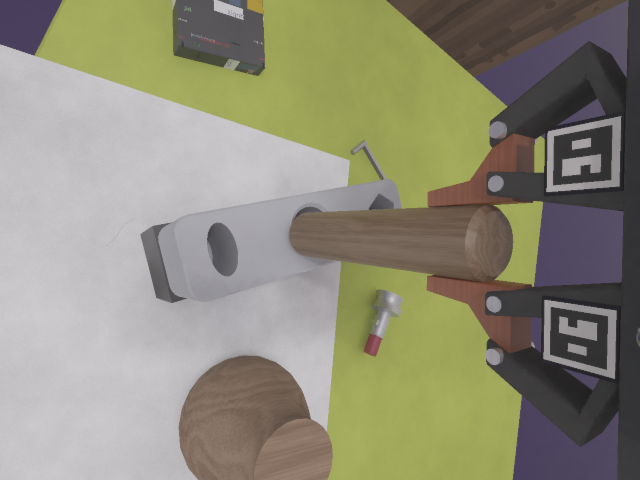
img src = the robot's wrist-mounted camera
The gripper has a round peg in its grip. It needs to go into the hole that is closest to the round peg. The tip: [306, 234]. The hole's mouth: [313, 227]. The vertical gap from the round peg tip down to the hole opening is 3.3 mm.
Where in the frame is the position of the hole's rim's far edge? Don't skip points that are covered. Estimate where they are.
[331, 224]

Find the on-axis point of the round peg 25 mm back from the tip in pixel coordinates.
[333, 235]

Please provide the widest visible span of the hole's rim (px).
44

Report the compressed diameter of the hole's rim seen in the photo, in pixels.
37

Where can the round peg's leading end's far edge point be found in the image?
[321, 231]

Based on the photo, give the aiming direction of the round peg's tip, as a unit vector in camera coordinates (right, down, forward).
[-0.55, -0.04, 0.83]

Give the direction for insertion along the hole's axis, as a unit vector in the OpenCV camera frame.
[-0.53, 0.08, 0.84]

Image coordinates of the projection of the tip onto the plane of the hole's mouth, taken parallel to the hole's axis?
[303, 235]

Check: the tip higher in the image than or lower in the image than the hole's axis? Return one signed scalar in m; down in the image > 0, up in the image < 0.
0.0030

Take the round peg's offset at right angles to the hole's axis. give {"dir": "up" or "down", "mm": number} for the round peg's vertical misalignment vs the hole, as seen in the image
{"dir": "down", "mm": 3.0}

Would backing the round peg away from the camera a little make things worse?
No

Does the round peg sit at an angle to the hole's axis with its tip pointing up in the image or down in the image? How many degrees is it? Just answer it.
7° up

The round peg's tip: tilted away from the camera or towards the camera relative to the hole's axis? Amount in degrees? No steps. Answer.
0°

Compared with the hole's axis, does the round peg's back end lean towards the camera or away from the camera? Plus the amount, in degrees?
0°
